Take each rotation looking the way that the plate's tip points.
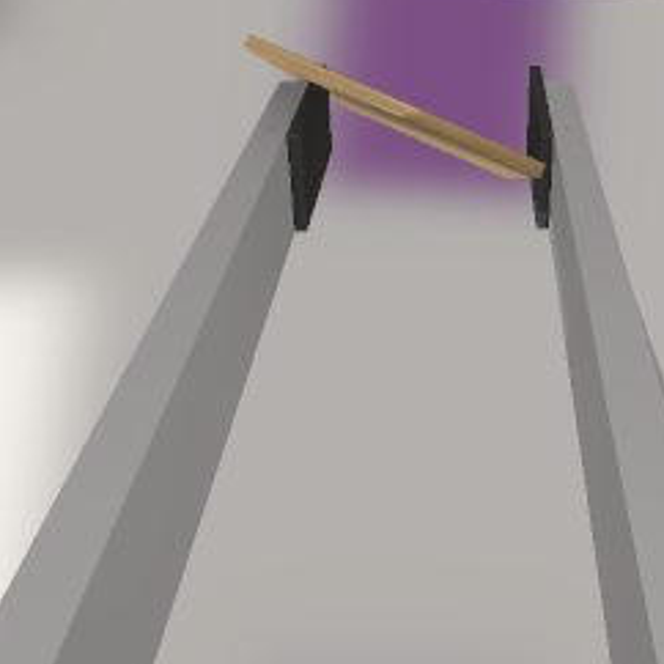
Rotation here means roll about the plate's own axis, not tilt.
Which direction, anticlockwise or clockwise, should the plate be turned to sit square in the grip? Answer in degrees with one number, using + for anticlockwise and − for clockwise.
23
